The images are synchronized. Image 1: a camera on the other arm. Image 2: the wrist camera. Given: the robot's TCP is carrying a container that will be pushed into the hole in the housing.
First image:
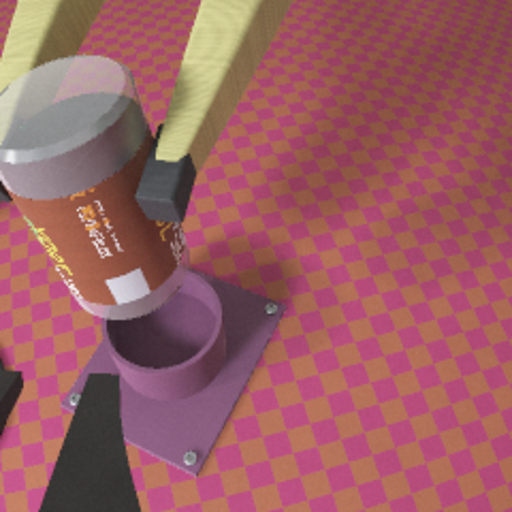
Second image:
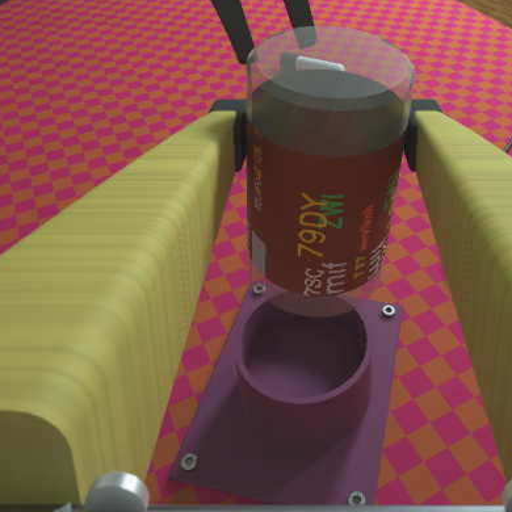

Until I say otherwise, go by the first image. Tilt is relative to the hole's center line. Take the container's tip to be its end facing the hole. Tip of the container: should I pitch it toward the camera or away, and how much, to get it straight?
Away, 3°
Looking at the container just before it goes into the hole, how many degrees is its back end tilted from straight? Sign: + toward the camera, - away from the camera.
-3°
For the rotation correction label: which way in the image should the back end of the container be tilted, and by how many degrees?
Right, 4°
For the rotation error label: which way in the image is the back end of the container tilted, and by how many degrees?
Left, 4°
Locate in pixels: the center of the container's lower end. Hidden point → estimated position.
[130, 269]
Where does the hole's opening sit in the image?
[160, 317]
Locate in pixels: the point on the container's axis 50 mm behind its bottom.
[81, 164]
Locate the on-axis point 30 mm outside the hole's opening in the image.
[146, 274]
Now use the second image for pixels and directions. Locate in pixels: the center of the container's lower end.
[314, 266]
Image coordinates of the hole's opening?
[303, 338]
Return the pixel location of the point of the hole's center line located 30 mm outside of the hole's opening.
[300, 277]
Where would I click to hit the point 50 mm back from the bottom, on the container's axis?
[325, 136]
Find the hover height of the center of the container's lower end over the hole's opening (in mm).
33.6 mm
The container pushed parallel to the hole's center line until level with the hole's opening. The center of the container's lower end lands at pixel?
[317, 334]
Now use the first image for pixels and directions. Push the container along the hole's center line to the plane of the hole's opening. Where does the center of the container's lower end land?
[148, 318]
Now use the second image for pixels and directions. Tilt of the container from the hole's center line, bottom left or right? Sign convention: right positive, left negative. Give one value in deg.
-5
